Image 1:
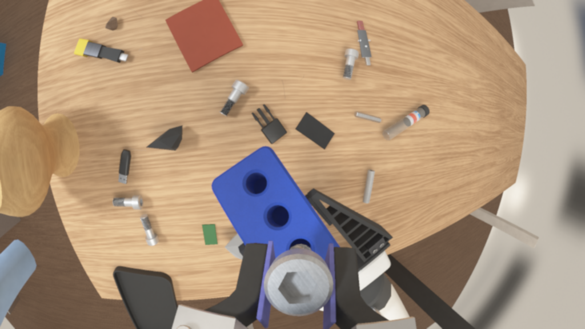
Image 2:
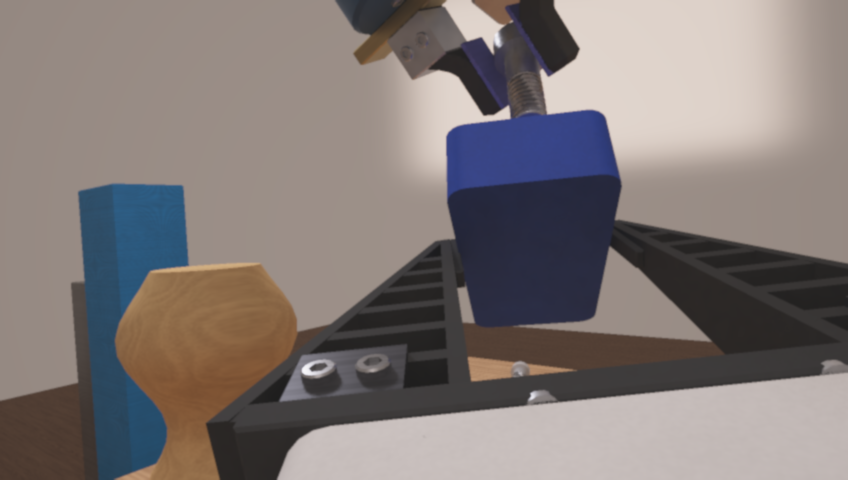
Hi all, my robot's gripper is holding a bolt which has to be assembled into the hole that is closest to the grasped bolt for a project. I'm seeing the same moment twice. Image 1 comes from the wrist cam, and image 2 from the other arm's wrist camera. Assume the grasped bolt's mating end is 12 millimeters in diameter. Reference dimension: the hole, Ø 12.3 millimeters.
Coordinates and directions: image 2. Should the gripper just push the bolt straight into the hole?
Yes. It's lined up and straight, so guide it straight in.
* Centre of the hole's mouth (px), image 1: (300, 249)
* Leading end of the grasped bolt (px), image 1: (300, 256)
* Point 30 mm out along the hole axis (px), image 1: (299, 262)
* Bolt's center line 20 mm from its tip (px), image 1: (299, 267)
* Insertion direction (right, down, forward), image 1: [0.06, 0.22, 0.97]
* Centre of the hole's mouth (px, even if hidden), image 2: (535, 170)
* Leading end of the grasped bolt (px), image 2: (529, 125)
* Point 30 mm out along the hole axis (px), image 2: (526, 100)
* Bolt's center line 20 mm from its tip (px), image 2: (524, 82)
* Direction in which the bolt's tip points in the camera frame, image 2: [-0.01, 0.84, -0.54]
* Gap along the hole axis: 19 mm
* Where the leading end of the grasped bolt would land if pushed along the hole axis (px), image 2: (536, 170)
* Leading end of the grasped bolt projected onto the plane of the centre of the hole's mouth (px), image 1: (300, 249)
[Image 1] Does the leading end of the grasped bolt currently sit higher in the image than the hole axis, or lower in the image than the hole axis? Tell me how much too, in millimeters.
0 mm
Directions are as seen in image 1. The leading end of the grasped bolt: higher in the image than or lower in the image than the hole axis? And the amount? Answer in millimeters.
0 mm
